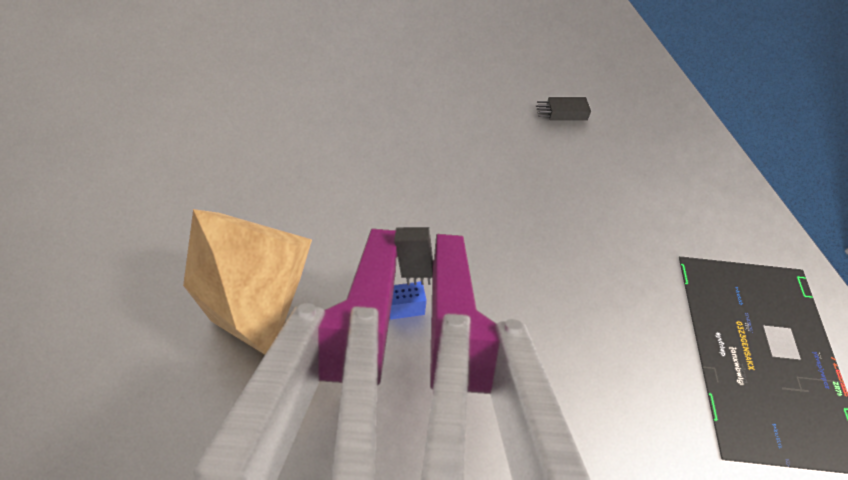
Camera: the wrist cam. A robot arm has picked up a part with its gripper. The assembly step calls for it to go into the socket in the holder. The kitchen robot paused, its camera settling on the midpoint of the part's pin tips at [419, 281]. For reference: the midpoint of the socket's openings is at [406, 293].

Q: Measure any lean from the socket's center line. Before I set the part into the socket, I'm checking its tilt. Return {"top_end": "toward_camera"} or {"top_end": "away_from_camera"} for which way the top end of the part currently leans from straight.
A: {"top_end": "away_from_camera"}

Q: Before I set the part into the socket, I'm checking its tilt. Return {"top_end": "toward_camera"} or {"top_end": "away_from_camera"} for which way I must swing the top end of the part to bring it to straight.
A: {"top_end": "toward_camera"}

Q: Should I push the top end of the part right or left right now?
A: Right

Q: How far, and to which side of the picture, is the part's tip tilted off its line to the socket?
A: 8° to the right

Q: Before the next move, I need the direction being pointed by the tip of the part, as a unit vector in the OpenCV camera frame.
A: [0.08, 0.64, 0.76]

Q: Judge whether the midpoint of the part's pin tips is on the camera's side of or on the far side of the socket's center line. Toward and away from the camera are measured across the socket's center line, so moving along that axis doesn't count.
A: camera's side

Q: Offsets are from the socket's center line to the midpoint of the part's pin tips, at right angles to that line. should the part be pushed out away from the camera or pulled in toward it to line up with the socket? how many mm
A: pushed out away from the camera, 2 mm

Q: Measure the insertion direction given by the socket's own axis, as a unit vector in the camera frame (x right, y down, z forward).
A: [-0.06, 0.58, 0.81]

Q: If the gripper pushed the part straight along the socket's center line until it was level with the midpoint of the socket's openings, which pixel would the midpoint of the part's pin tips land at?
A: [417, 297]

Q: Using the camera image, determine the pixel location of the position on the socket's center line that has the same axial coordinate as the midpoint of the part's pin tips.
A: [407, 276]

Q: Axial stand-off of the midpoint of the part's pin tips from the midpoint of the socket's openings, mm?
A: 12 mm

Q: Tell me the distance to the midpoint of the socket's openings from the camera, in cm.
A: 21.6 cm

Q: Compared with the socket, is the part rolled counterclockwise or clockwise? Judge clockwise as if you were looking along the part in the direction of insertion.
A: clockwise

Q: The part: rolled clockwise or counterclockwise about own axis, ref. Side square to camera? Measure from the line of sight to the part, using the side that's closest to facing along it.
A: clockwise
